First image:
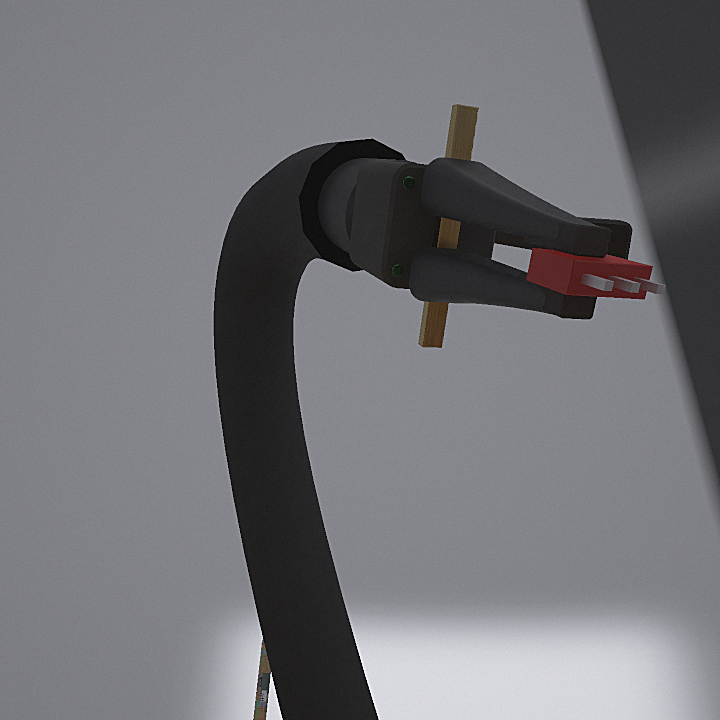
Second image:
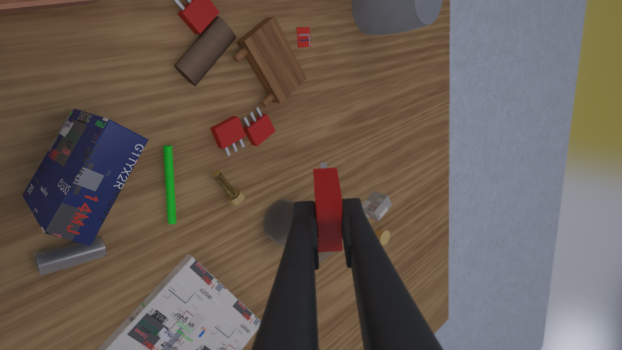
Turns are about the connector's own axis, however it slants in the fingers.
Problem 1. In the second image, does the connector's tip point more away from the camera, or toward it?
Away
